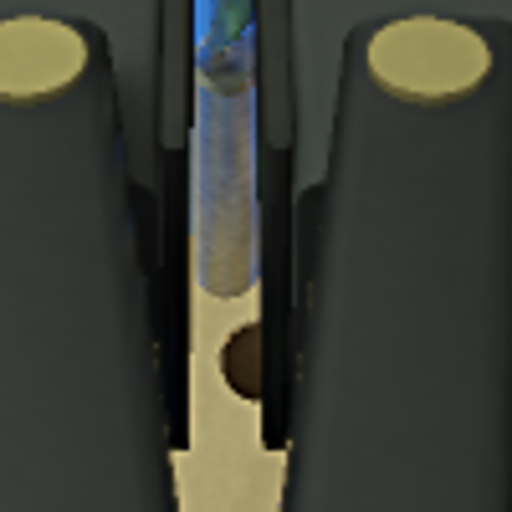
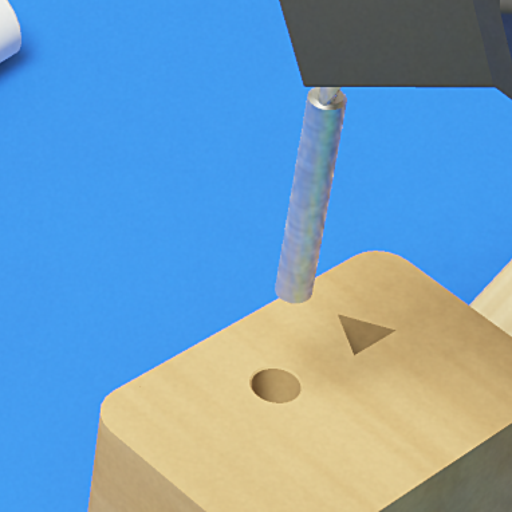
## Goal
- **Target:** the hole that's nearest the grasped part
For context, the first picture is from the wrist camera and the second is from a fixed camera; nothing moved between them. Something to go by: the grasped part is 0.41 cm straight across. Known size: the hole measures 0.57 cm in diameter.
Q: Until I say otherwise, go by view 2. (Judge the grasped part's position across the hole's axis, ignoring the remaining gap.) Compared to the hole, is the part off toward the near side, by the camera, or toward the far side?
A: Toward the near side, 3 mm.

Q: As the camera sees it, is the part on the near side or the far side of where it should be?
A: the near side
